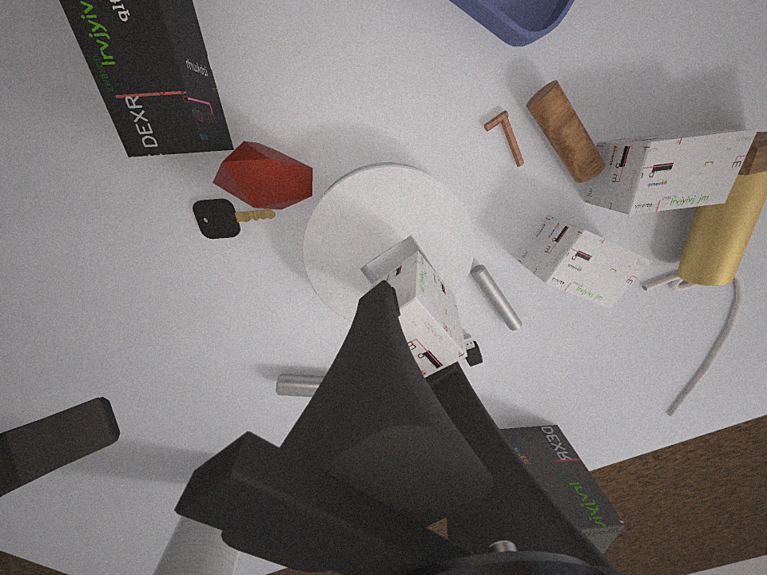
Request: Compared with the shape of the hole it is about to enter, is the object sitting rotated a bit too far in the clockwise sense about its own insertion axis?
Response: No
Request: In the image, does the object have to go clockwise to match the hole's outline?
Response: Yes.
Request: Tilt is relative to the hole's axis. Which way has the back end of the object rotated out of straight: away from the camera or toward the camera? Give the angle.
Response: Toward the camera, 3.5°
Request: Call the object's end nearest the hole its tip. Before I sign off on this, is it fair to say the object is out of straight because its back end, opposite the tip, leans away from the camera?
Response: No
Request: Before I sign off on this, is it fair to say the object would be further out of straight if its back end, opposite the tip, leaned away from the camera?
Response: No
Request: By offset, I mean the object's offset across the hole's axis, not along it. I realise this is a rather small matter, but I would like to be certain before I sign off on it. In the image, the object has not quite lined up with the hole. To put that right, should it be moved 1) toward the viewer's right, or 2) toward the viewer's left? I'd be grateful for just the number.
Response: 2
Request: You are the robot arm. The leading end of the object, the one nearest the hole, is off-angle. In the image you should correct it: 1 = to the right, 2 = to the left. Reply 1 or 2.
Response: 2
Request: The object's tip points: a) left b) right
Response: b
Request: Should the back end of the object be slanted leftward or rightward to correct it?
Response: It should be slanted rightward.
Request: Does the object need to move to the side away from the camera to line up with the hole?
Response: No
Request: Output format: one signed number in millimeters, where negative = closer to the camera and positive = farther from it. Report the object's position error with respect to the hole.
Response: 6.2
